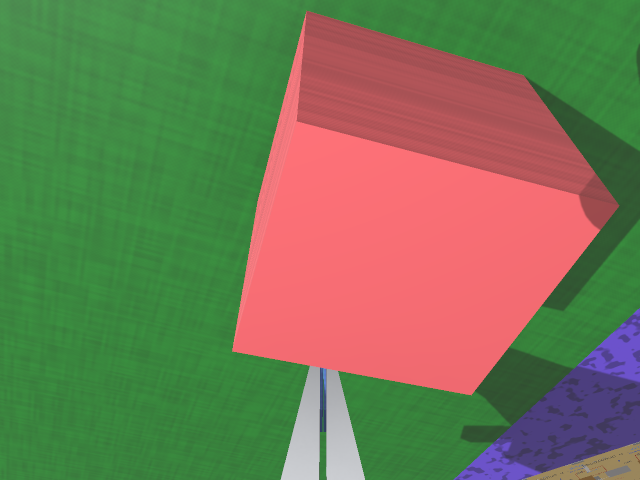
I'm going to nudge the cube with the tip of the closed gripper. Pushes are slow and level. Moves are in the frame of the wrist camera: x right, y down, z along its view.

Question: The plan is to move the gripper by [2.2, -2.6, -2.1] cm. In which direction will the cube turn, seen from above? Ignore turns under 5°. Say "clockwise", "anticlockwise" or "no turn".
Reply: anticlockwise
